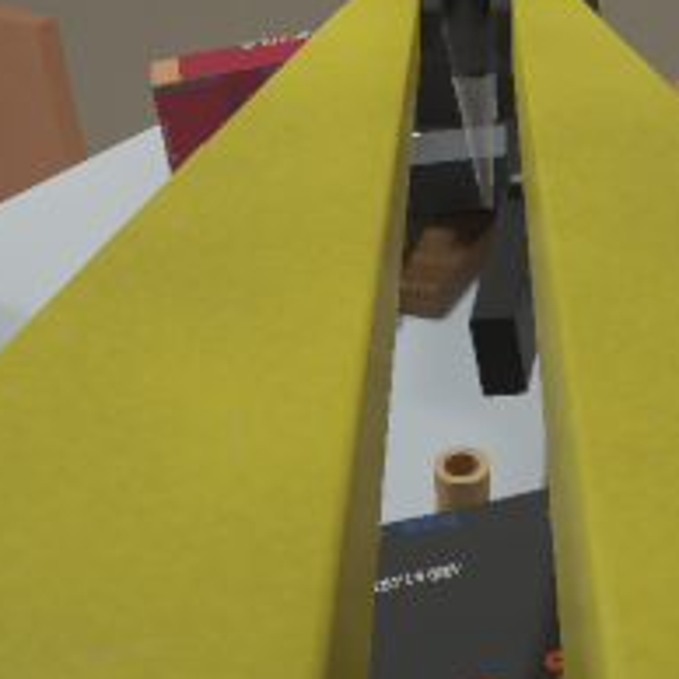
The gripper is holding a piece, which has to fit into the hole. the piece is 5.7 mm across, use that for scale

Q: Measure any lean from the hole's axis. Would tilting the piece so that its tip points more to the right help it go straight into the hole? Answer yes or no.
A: no

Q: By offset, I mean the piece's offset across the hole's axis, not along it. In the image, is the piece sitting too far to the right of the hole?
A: Yes

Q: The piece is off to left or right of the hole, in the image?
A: Right

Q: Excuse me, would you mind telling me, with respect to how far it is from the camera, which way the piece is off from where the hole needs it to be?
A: Too near the camera
